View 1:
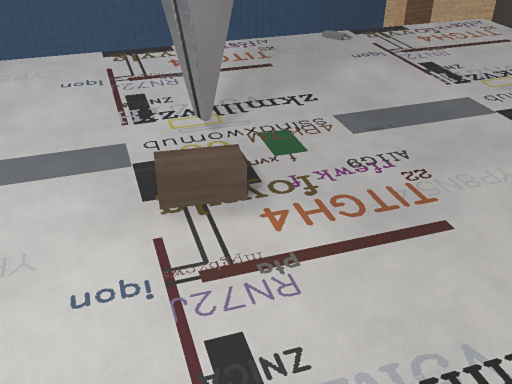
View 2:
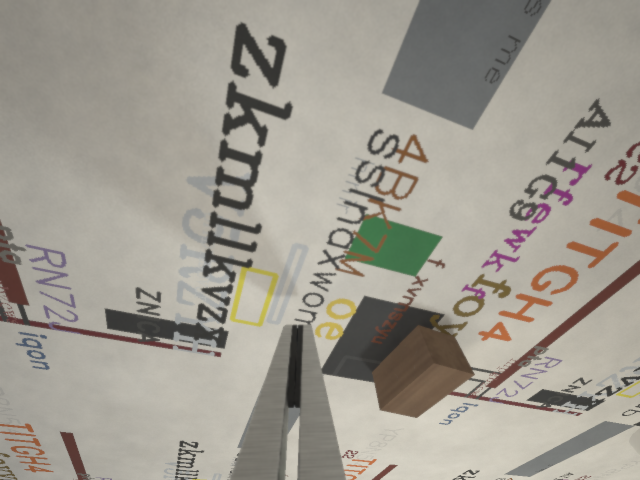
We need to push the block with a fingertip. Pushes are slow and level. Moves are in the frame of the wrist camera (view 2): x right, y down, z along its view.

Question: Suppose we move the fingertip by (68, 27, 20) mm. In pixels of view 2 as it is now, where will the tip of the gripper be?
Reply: (432, 367)

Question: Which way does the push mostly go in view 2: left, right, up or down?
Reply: right

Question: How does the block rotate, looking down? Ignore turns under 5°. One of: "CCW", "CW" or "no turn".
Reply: CW
